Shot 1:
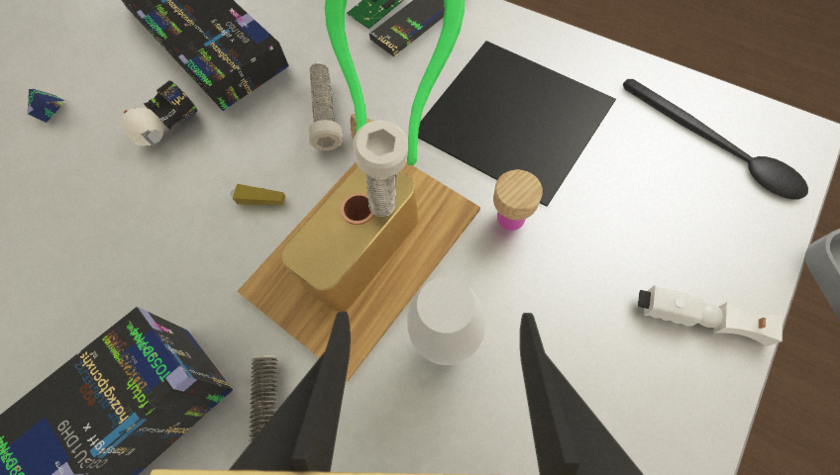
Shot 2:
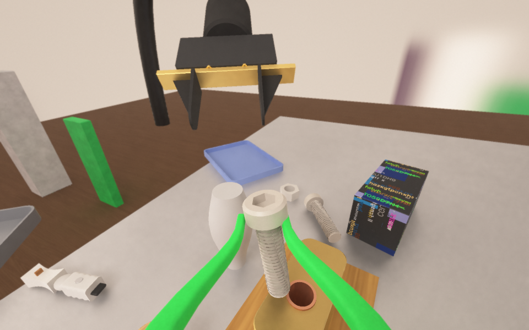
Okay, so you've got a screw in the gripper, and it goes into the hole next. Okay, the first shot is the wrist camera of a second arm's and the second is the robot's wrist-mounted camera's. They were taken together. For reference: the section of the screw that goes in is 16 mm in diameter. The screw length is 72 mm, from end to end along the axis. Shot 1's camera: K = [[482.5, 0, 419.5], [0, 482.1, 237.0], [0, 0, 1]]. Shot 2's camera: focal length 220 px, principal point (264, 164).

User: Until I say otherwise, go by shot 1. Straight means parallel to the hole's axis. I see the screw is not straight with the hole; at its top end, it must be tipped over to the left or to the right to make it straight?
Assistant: It must be tipped to the left.
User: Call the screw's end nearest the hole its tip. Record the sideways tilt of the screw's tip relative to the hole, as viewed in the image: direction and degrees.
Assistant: Left, 5°
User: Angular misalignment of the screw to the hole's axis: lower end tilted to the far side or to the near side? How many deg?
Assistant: Far side, 7°
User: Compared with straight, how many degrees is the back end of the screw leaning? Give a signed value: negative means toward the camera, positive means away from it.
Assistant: -7°
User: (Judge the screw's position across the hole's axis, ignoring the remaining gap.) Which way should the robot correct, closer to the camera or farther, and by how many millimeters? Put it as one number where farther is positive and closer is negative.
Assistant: +6.4 mm
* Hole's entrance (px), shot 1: (358, 208)
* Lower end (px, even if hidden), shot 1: (381, 205)
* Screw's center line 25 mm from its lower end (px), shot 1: (381, 186)
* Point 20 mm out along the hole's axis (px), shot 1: (351, 191)
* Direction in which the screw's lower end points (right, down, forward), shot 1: [-0.07, 0.33, 0.94]
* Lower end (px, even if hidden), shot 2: (278, 287)
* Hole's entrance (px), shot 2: (301, 293)
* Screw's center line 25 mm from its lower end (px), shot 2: (274, 261)
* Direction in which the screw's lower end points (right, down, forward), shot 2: [0.14, 0.90, 0.40]
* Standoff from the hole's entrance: 6.4 mm
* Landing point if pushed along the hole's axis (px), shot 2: (278, 293)
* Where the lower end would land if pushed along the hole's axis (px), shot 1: (383, 209)
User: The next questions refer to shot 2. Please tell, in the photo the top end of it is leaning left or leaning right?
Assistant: left
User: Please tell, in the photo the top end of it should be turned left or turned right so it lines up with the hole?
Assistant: right
